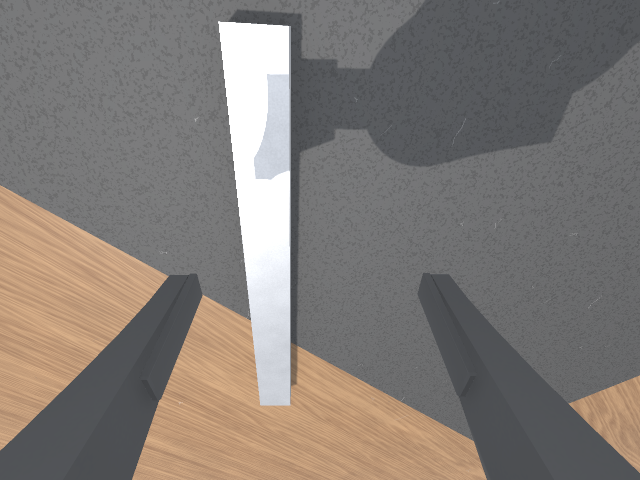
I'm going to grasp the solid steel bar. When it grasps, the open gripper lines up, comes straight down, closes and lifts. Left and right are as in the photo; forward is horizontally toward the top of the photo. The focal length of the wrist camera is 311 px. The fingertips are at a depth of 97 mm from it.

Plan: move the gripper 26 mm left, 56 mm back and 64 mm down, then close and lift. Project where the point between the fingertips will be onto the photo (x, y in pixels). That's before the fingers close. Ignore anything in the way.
(268, 280)

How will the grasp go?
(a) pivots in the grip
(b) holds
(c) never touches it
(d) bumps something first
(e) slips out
b

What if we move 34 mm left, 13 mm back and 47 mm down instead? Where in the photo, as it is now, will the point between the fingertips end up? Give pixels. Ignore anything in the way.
(235, 234)

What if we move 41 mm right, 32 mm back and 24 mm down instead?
(406, 299)

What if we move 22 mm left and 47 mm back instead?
(256, 372)

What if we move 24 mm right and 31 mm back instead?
(376, 344)
